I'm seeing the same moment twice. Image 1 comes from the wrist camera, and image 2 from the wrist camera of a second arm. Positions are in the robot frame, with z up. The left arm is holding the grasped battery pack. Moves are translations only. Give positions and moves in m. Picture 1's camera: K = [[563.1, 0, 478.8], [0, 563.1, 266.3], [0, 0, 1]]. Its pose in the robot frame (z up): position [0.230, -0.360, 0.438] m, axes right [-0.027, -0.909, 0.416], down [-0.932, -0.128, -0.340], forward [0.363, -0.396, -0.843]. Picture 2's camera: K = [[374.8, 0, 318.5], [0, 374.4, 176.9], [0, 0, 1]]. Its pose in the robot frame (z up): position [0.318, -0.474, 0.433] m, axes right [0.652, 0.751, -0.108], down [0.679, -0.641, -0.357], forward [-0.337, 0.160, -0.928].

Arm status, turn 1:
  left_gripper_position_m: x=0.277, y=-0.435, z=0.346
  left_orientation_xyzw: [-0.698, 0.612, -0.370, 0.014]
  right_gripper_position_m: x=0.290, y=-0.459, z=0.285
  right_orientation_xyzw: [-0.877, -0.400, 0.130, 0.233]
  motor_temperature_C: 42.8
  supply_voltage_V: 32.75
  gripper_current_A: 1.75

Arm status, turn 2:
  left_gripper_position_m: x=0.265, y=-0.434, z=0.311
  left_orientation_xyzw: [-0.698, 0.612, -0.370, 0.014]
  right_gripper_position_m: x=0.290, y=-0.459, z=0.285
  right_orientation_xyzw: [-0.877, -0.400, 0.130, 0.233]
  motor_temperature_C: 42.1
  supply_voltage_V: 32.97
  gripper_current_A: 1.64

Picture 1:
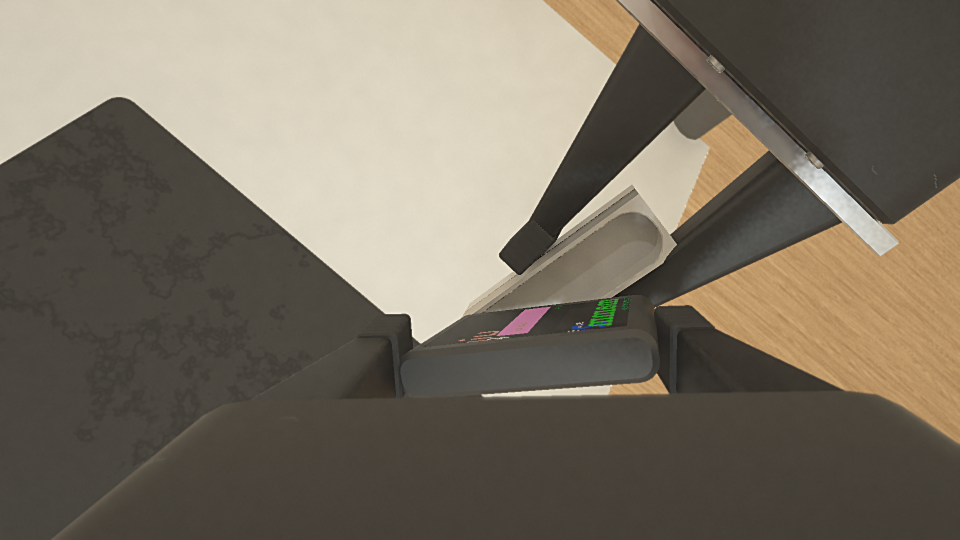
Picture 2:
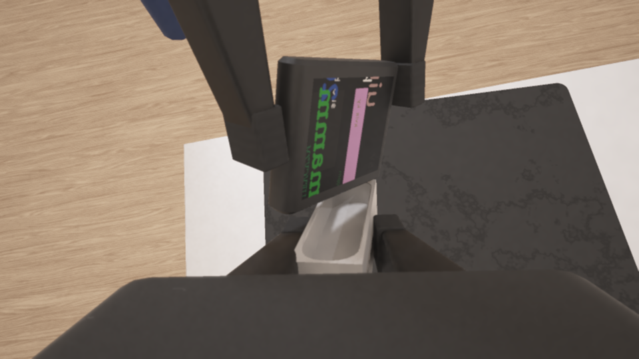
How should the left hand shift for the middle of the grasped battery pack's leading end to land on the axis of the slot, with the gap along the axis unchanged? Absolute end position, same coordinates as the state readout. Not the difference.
x=0.272, y=-0.434, z=0.318

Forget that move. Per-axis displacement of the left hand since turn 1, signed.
x=-0.012, y=0.001, z=-0.035

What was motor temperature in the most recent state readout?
42.1 C
